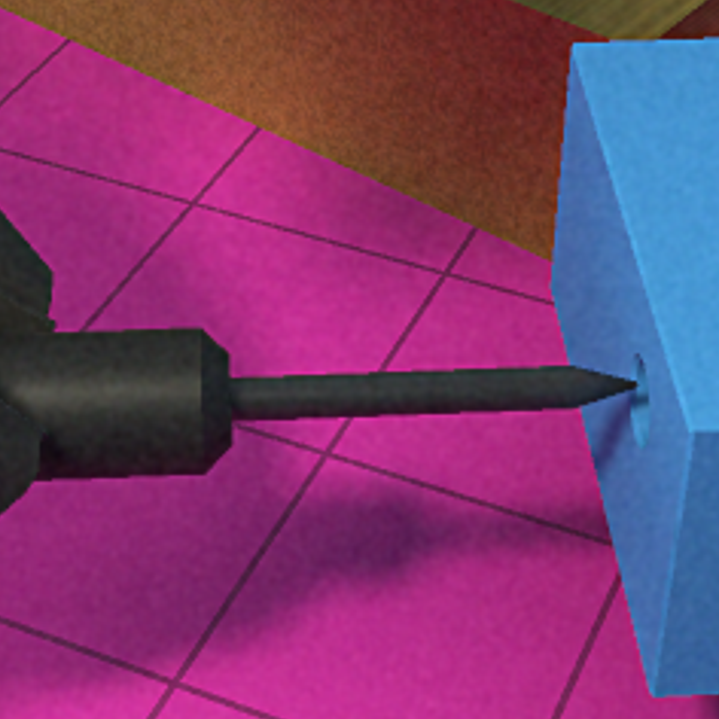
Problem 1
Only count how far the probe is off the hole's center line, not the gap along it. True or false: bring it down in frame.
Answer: True
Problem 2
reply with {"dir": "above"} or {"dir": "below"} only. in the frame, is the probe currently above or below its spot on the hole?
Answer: {"dir": "above"}
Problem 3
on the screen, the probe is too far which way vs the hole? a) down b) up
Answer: b
